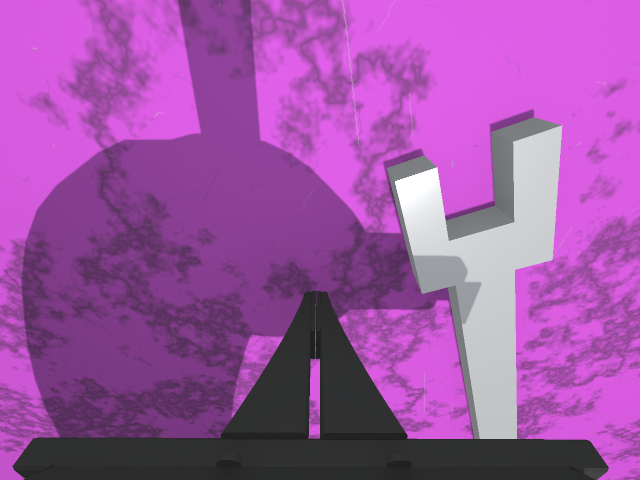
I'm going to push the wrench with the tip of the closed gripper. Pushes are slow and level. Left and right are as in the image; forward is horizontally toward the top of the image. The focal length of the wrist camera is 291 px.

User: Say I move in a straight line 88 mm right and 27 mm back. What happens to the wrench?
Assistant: It slides, and turns clockwise by about 15° (seen from above).

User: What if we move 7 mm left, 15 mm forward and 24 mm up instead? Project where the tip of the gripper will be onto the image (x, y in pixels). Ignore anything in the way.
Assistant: [291, 328]

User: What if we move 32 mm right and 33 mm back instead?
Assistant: [389, 359]
